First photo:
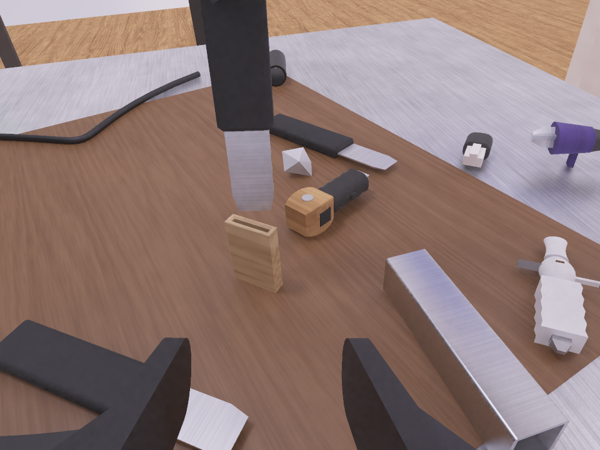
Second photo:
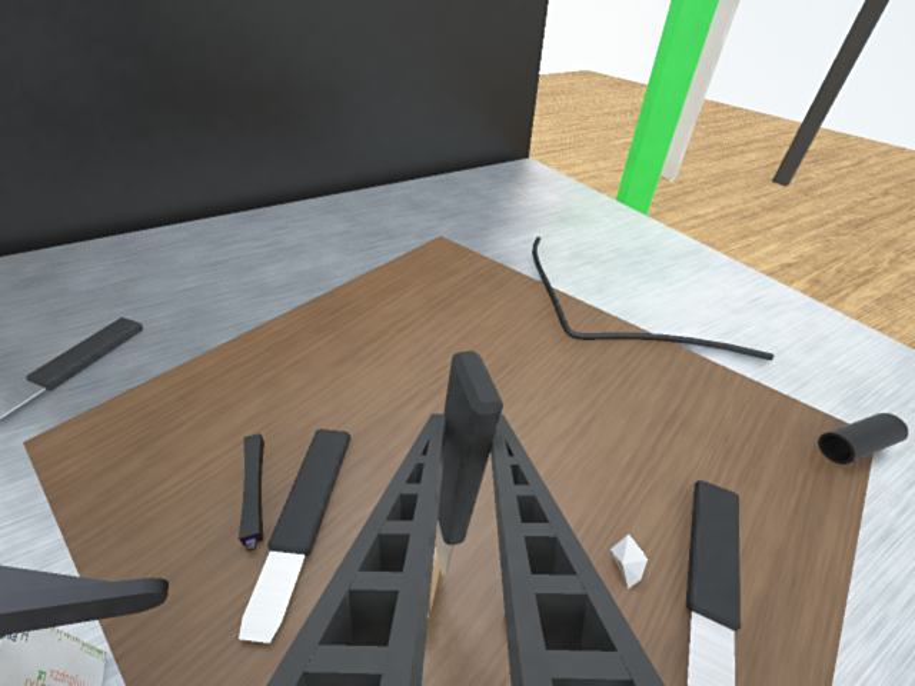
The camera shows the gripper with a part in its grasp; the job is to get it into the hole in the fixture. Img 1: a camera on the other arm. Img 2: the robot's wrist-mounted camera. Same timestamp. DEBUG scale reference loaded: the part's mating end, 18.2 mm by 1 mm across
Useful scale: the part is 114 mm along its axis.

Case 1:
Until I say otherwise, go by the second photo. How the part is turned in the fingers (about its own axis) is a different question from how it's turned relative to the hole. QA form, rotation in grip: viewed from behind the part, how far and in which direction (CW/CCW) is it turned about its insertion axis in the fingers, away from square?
18° CCW
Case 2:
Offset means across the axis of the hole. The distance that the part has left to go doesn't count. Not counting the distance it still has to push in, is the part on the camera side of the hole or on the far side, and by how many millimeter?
On the camera side, 1.1 mm.
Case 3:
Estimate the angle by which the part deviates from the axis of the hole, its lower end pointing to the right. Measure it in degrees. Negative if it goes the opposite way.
-6
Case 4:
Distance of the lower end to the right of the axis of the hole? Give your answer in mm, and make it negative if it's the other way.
5.2
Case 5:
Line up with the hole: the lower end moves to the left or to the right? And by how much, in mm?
left, 5.2 mm
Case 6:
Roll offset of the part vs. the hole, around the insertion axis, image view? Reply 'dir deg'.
ccw 29
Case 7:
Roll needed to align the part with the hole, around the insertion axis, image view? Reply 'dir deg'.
cw 29
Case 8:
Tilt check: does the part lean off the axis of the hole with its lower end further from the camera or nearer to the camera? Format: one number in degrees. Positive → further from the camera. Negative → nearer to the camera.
0
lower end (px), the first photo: (255, 210)
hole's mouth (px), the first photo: (250, 224)
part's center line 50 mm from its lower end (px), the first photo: (243, 99)
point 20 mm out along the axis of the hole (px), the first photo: (244, 185)
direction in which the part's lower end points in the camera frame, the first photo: [0.04, 0.84, 0.54]
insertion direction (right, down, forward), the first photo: [0.06, 0.79, 0.61]
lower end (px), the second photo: (438, 559)
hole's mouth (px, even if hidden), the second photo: (426, 560)
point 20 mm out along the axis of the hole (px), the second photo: (425, 541)
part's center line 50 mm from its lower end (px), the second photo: (450, 500)
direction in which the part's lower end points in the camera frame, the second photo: [-0.12, 0.75, 0.65]
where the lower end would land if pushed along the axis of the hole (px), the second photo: (438, 562)
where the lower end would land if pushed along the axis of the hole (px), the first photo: (255, 217)
